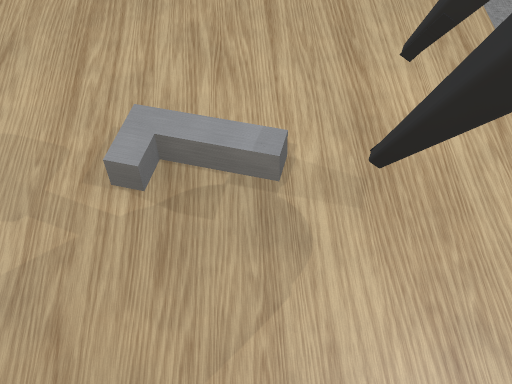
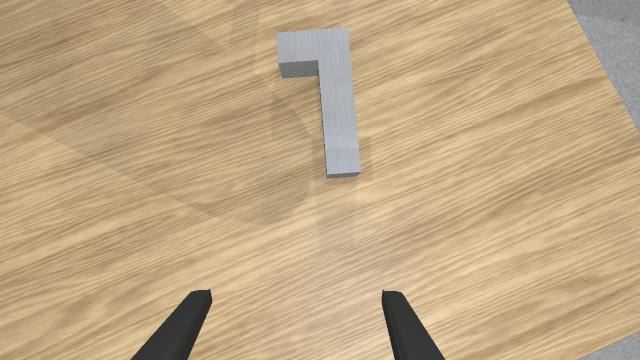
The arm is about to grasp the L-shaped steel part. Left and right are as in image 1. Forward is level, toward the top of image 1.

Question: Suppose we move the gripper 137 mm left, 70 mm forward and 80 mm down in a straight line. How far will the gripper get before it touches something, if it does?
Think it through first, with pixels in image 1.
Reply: Path of the gripper's tip: (391, 103) to (142, 124)
Height above the table: 93 mm to 13 mm
After 152 mm, a finger hits the L-shaped steel part at (137, 166).
Answer: About 152 mm
